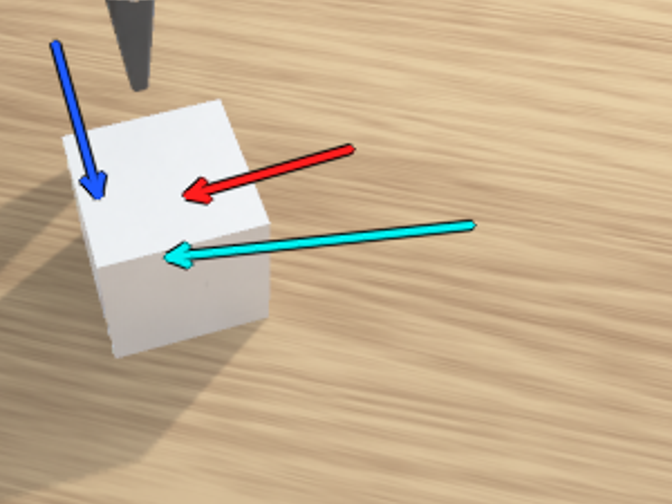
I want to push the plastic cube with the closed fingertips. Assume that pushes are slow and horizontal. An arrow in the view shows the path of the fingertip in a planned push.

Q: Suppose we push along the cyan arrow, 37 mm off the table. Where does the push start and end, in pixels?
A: From (471, 225) to (169, 257)

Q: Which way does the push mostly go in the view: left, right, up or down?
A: left

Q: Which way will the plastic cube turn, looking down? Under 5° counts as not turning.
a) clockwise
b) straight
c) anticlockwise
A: a
